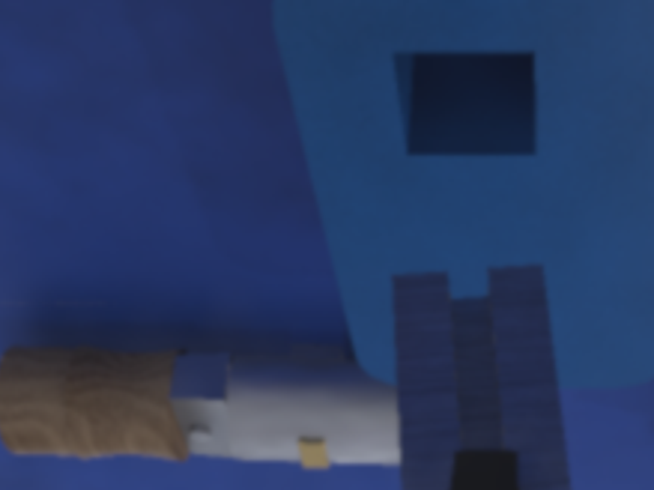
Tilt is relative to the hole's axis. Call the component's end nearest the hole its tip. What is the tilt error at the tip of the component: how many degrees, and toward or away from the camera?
3° away from the camera

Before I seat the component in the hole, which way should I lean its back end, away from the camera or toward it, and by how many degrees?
Away from the camera, by 3 degrees.

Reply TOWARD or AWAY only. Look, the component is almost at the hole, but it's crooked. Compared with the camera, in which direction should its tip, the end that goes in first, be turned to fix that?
TOWARD

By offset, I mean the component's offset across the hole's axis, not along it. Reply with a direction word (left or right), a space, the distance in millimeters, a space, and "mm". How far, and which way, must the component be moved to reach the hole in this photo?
left 1.3 mm

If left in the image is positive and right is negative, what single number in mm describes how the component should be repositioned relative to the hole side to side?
+1.3 mm

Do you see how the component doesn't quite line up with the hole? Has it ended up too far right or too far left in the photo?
It's ended up too far right.

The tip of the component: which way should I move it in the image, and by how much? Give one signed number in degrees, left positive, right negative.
-5°

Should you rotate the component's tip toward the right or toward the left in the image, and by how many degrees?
Toward the right, 5°

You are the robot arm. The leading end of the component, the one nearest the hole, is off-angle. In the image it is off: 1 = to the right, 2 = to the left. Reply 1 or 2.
2

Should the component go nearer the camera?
Yes

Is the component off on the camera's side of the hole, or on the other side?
the other side
